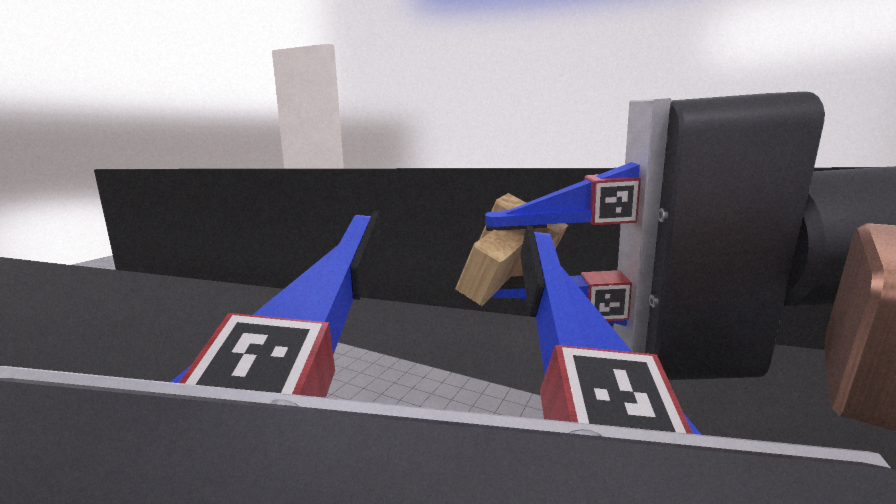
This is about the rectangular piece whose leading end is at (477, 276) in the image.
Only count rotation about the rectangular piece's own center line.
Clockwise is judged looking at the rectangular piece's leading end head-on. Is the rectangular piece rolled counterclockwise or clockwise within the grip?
Clockwise
